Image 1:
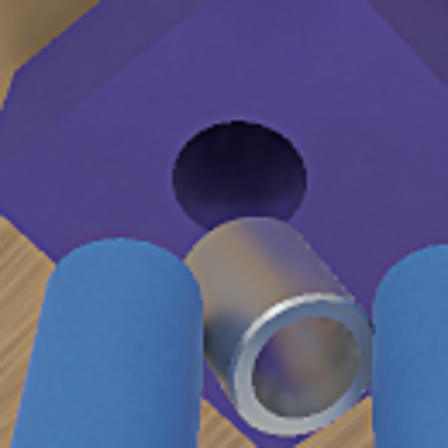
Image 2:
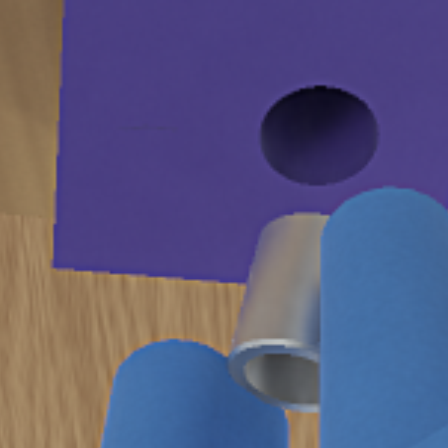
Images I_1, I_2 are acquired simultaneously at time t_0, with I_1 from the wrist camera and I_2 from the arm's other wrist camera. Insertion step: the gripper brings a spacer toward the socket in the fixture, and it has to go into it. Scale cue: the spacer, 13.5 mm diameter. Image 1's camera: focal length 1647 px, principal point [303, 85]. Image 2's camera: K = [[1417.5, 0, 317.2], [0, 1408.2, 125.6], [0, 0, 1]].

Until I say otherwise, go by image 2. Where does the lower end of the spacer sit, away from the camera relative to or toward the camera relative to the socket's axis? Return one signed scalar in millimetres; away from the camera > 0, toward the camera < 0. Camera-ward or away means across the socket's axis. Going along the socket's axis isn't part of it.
1
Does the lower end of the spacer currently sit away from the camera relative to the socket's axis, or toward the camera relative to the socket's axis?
away
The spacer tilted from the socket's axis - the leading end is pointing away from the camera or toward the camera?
toward
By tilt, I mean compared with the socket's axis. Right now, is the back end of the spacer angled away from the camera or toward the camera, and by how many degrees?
Away from the camera, 17 degrees
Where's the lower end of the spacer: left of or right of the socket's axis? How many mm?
0 mm
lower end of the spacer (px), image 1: [245, 283]
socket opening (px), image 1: [239, 180]
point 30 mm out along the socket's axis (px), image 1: [227, 357]
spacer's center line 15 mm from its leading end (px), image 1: [305, 366]
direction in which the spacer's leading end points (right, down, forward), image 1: [-0.36, -0.36, 0.86]
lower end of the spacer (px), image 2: [322, 252]
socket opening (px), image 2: [319, 136]
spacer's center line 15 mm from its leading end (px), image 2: [293, 377]
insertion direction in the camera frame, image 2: [-0.03, -0.54, 0.84]
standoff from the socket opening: 20 mm
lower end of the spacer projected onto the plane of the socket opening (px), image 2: [315, 147]
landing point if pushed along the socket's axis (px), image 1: [251, 173]
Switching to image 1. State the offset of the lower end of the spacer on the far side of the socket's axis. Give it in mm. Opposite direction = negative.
-1
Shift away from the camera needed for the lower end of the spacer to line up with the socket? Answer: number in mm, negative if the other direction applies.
1
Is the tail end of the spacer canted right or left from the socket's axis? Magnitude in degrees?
right, 21 degrees
